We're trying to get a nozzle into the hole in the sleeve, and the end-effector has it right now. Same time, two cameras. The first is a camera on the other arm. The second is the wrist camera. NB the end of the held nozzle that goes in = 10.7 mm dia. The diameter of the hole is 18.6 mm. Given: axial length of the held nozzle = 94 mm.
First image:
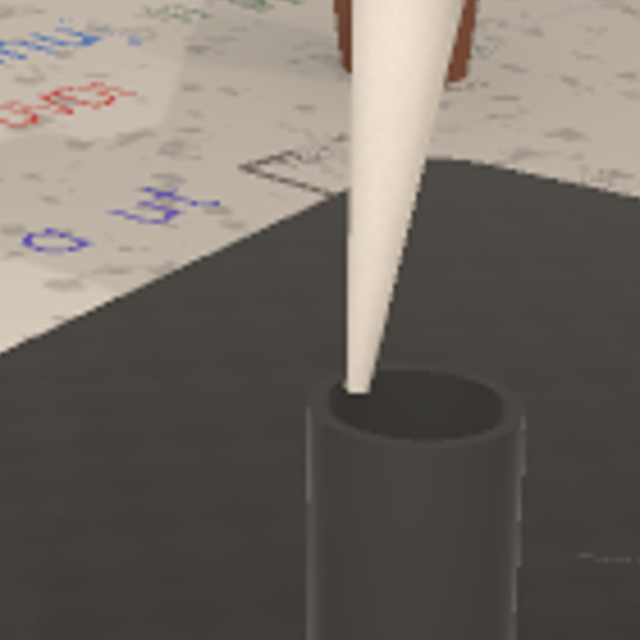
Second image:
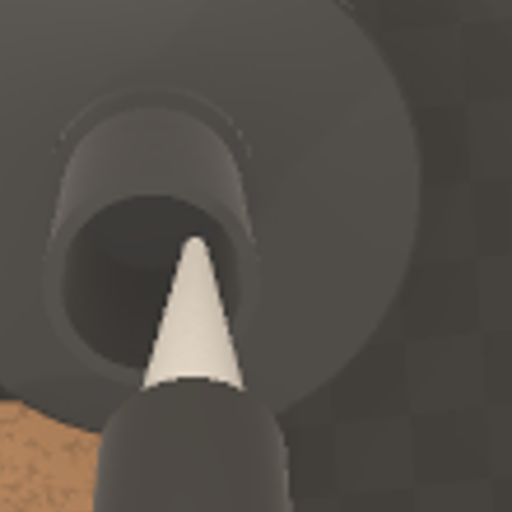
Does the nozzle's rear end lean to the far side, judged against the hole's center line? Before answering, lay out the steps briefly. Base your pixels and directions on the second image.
If it were straight, the nozzle would be seen about 15° from end-on
It's seen about 25° from end-on
Its rear end leans 25 - 15 = 10° to the far side, so its tip points to the near side
=> Yes

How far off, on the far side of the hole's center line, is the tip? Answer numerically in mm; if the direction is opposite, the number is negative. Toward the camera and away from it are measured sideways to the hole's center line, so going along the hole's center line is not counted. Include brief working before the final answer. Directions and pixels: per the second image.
The second image: tip at (195,247), hole at (151,283)
The first image: tip at (356,391), hole at (416,404)
Let g be the gap along the axis, d the offset away from the second image's camera, and s the offset to the right in the second image
s ≈ 4.6 mm
In the second image it looks -3.6 mm out along the axis: 0.27 g + 0.96 d - 0.04 s = -3.6
In the first image it looks 1.0 mm out along the axis: 0.93 g + 0.31 d + 0.19 s = 1.0
Solving: g = 1.5 mm, d = -4.0 mm
=> -4.0

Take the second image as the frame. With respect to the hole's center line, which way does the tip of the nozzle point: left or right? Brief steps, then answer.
Tip at (195,247)
30 mm back along its center line: (193,396)
If it were straight, that would be at (203,338)
The difference has a component of 12.2 px left
At about 11.8 px/mm, that's 12.2 / 11.8 = 1.0 mm
Its rear end leans asin(1.0 / 30) = 2° that way, so its tip points right
=> Right

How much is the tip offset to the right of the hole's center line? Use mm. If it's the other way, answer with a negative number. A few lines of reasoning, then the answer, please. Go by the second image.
Tip at (195,247), hole at (151,283)
Gap along the axis ≈ 1.4 mm
Pushed straight in, it lands at (195,243)
Its miss has a component of 44.8 px right
Scale that way ≈ 9.84 px/mm
Offset = 44.8 / 9.84 = 4.6 mm
=> 4.6
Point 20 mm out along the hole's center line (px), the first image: (420,203)
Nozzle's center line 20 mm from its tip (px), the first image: (383,183)
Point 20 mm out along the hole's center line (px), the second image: (151,344)
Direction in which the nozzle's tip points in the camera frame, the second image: [-0.03, -0.38, 0.92]
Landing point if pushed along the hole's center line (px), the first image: (356,404)
